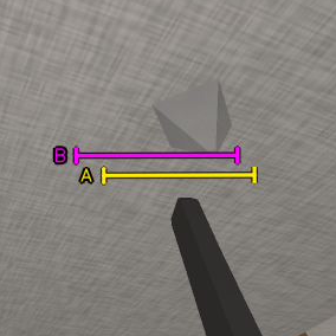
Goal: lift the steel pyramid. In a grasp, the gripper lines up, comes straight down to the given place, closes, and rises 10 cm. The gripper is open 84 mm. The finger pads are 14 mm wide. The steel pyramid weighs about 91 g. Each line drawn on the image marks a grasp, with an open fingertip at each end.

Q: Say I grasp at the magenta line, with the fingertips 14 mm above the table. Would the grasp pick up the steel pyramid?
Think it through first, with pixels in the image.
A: Open fingertips: (76, 155) and (237, 155)
Way in: clear.
The fingers overlap it by 5 mm from their tips.
They only catch its edge, so the first finger pushes it aside.
Answer: No
